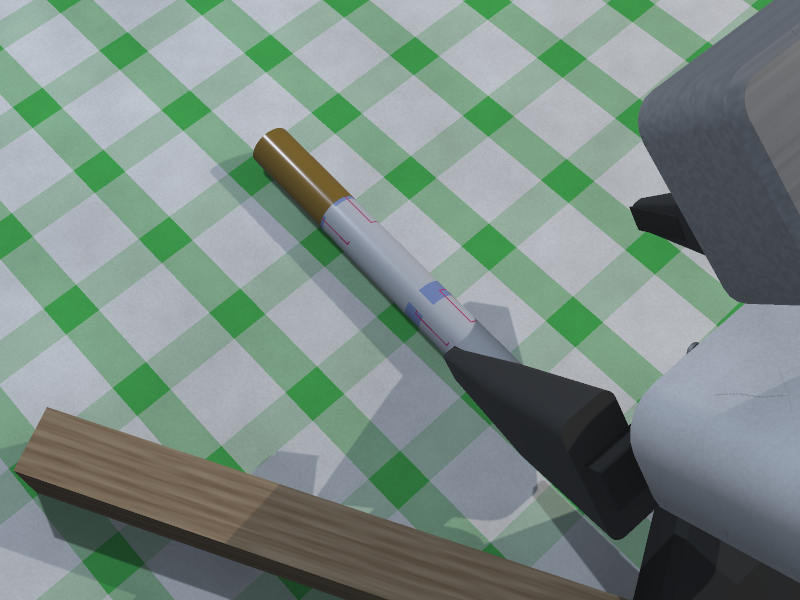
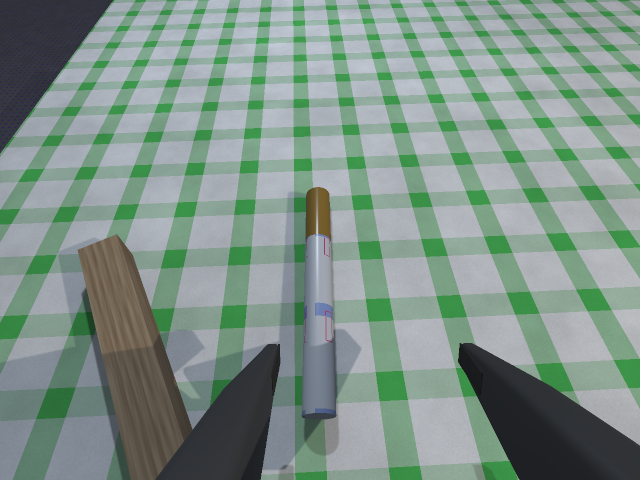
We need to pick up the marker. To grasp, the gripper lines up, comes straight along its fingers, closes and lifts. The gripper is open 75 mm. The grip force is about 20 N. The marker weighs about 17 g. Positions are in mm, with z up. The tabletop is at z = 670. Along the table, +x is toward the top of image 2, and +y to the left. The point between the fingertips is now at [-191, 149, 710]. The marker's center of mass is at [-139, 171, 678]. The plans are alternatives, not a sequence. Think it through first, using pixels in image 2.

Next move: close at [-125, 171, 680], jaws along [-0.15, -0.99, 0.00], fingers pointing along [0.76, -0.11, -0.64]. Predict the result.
Open fingertips: [256, 253] and [380, 267]
Their height above the table: 10 mm
Way in: clear.
The fingers overlap it by 14 mm from their tips.
Width at the pads: 16 mm
Once gripped, the pads press on it about 10° from head-on.
Weight: about 17 g
Center of mass: [318, 283]
The pads can hold that.
Answer: It's held firmly, and lifts cleanly.

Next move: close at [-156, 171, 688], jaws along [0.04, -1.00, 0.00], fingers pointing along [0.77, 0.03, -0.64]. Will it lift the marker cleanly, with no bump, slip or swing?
Open fingertips: [247, 304] and [388, 299]
Their height above the table: 18 mm
Way in: clear.
The fingers overlap it by 2 mm from their tips.
They meet a corner or a slope.
That's too steep for friction to hold.
Answer: No.
